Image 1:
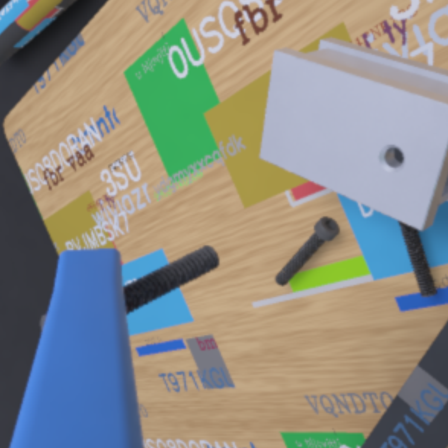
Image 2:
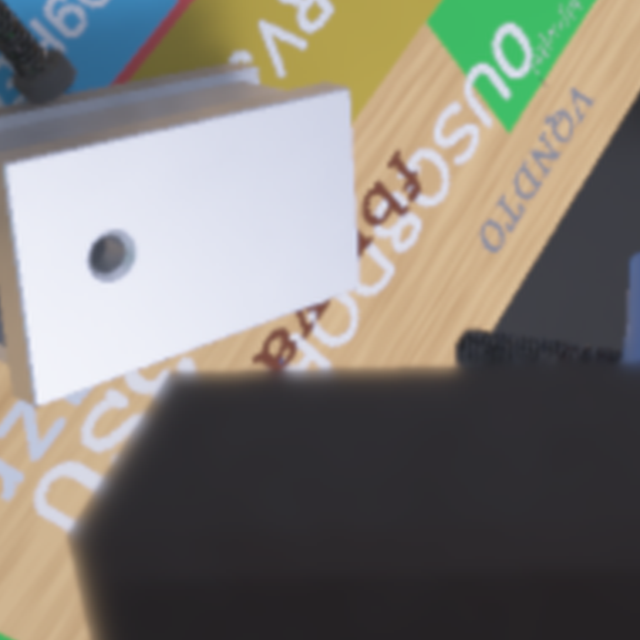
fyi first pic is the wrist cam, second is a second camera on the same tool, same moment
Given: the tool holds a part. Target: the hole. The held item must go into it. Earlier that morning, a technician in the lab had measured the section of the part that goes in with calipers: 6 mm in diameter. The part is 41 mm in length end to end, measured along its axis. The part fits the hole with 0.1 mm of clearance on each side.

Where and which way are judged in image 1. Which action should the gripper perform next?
Swing the part's back end 8 deg closer to the camera, pivoting on its tip. Move the part 2.5 mm up in the image and 3.8 mm closer to the camera. Then slide it straight in.
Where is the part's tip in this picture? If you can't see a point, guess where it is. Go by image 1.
x=211, y=256
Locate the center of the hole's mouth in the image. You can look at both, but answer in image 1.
x=391, y=158
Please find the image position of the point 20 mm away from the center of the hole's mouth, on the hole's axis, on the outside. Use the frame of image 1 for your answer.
x=354, y=176
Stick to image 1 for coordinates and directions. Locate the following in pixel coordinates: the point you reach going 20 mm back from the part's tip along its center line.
x=140, y=292
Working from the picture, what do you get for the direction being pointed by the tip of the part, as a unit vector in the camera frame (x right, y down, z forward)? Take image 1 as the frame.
[0.78, -0.38, 0.50]
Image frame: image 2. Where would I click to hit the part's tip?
x=468, y=350
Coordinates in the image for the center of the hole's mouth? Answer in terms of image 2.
x=112, y=256
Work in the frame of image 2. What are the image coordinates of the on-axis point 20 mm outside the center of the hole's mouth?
x=191, y=285
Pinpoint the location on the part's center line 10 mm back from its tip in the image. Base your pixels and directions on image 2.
x=532, y=361
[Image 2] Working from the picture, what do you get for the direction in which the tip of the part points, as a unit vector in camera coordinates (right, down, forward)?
[-0.85, -0.07, 0.52]
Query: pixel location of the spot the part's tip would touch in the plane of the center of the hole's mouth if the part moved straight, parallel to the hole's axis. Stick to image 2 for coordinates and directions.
x=115, y=227
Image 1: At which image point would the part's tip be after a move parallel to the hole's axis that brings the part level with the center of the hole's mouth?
x=385, y=171
